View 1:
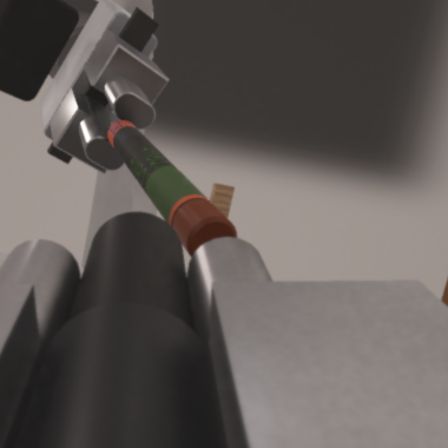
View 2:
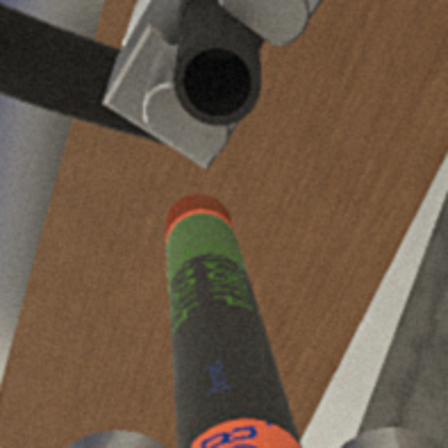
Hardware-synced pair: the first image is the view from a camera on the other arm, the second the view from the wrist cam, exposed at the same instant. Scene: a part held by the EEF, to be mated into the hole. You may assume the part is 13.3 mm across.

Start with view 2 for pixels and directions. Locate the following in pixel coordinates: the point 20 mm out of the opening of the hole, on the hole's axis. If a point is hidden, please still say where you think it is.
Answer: [214, 118]

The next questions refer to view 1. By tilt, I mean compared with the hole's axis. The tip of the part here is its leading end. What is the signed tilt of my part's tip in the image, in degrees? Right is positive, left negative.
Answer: 13°

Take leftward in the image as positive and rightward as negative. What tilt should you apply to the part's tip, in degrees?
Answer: 13°

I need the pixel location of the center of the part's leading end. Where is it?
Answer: [213, 242]

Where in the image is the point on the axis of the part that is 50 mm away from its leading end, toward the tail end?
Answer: [162, 182]

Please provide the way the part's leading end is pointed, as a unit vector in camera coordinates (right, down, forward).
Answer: [0.22, 0.42, -0.88]

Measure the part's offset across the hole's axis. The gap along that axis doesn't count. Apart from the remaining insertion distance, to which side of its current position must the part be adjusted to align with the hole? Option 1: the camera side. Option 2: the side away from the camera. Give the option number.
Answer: 1

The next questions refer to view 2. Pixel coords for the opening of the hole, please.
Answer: [217, 82]

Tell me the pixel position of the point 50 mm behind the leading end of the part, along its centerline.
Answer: [212, 302]

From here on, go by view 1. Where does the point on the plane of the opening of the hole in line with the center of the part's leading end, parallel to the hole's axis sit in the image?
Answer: [227, 290]

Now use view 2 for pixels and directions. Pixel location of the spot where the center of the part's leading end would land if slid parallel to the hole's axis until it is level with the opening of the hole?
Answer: [203, 171]

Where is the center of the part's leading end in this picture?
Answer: [198, 226]

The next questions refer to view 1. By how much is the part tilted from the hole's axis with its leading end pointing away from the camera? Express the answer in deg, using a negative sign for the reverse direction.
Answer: 5

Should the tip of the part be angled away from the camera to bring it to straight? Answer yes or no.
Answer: no

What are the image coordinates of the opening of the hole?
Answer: [136, 255]

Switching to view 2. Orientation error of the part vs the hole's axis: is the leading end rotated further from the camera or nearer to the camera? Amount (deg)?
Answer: Further, 14°
